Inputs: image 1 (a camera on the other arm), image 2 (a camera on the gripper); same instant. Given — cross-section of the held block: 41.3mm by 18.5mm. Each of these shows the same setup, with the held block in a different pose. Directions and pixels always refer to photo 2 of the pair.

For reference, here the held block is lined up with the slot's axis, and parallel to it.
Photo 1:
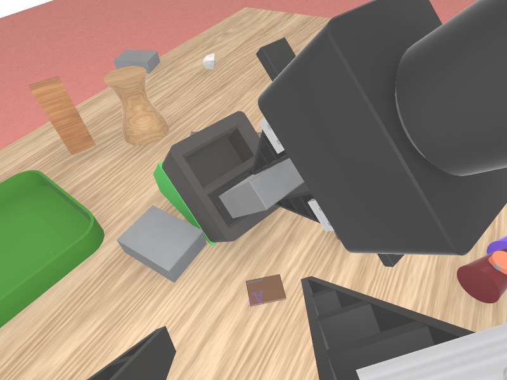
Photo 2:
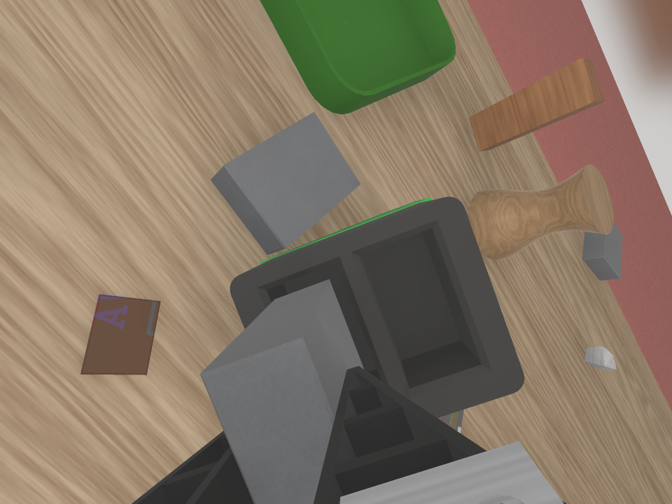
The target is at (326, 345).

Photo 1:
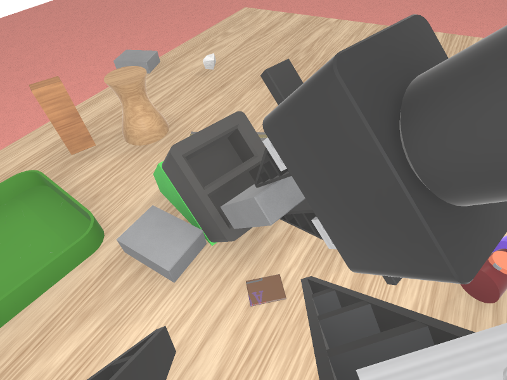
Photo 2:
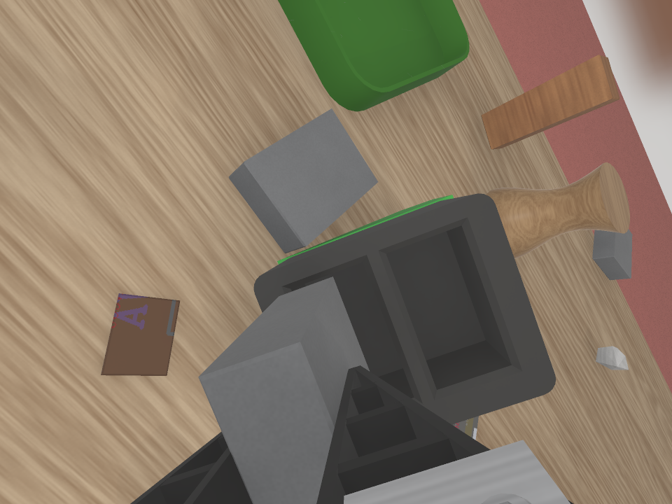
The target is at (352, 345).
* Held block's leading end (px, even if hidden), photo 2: (329, 345)
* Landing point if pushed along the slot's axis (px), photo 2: (329, 344)

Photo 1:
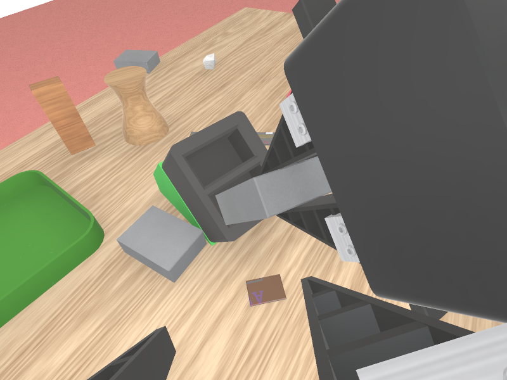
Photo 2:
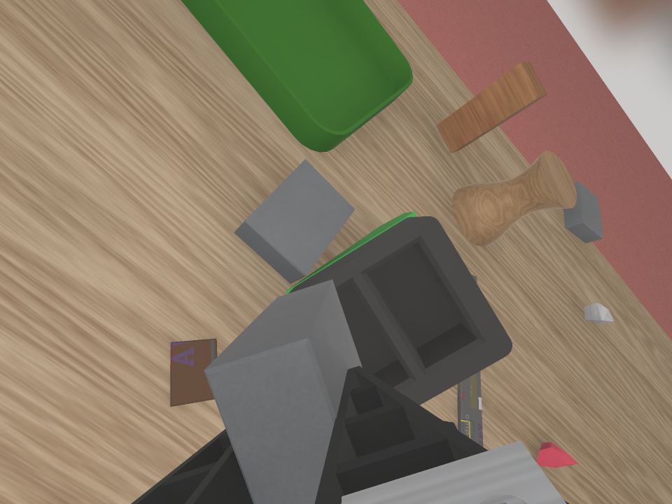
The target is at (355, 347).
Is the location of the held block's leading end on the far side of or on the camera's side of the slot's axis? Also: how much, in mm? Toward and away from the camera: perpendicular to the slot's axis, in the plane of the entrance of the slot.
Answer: 11.4 mm to the camera's side
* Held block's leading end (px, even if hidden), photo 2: (325, 348)
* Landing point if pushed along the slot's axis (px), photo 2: (332, 318)

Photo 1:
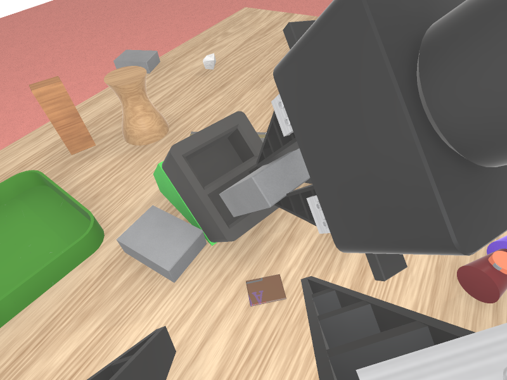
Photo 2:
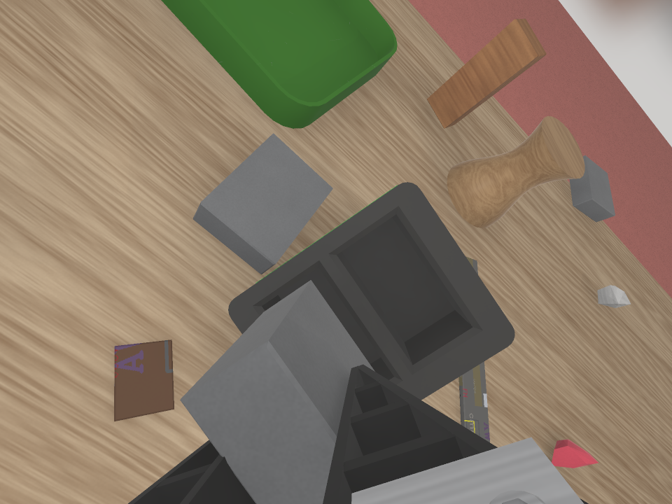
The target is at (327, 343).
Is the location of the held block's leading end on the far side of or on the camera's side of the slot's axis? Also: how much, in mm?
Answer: 2.5 mm to the camera's side
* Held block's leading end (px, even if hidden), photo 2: (324, 347)
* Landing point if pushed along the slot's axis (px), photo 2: (327, 336)
